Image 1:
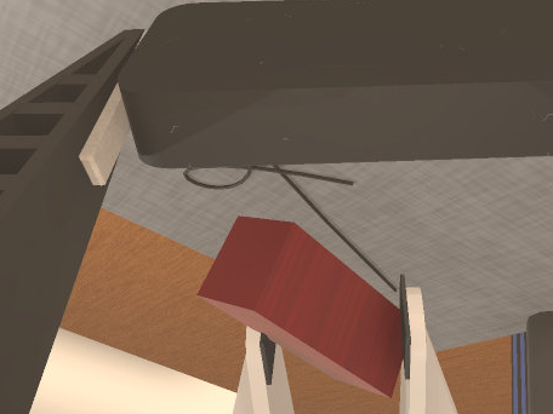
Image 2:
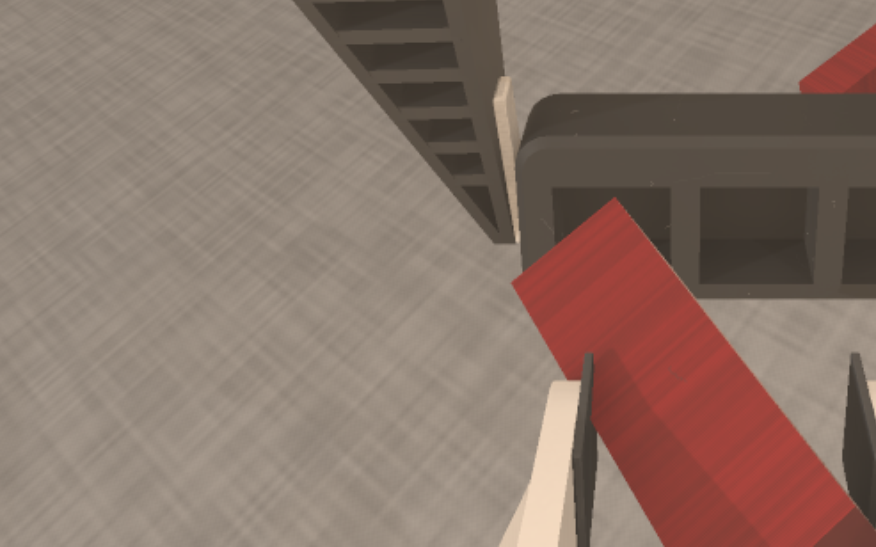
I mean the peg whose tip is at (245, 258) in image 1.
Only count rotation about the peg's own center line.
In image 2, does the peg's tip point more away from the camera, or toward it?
away
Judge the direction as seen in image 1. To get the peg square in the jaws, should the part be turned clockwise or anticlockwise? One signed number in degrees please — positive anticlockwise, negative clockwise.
26
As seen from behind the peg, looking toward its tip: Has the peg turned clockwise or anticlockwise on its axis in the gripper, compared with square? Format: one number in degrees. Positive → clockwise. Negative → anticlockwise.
-26
